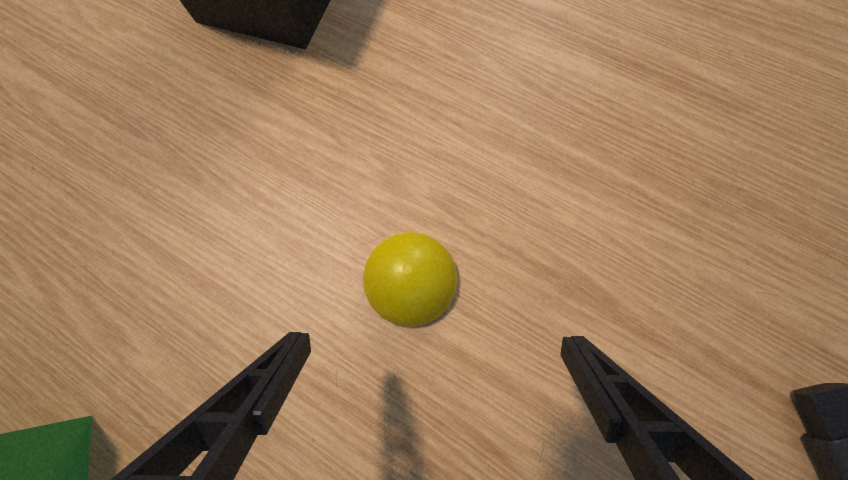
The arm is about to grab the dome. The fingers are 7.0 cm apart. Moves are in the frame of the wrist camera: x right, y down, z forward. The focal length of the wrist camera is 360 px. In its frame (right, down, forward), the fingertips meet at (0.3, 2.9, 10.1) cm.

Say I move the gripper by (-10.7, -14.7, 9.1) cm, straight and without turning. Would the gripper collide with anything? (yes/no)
yes
